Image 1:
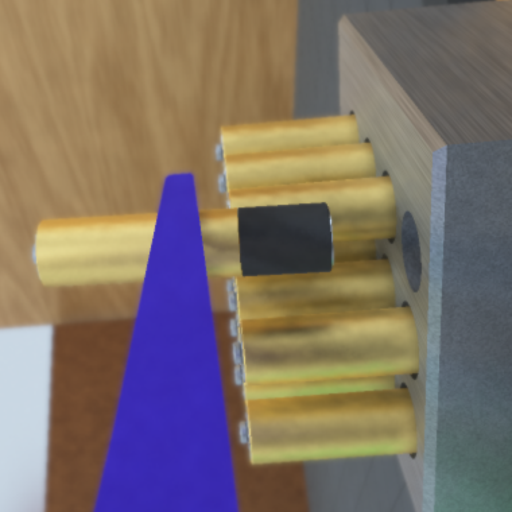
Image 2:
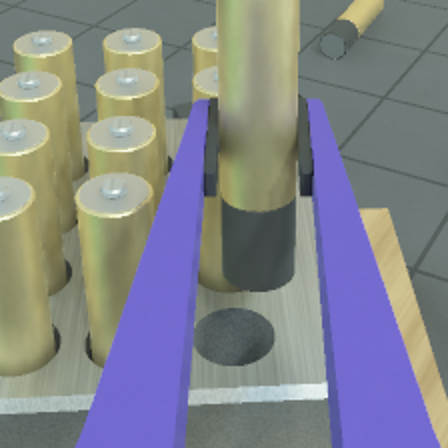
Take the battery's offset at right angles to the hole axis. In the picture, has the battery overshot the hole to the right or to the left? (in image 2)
It has overshot to the right.

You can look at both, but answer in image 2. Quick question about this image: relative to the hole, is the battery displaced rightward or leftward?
It's displaced rightward.

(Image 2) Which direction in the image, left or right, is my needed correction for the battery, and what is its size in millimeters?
Left, 3.7 mm

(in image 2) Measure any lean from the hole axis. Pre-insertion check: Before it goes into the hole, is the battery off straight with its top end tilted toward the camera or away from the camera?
Its top end is tilted 3° away from the camera.

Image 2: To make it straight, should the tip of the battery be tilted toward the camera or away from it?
The tip should be tilted 3° away from the camera.
